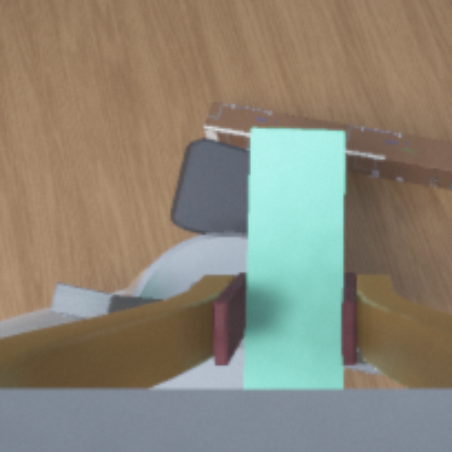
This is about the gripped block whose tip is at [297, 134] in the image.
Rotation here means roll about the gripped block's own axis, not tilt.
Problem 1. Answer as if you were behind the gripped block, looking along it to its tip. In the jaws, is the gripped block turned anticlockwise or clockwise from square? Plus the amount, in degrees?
5° clockwise
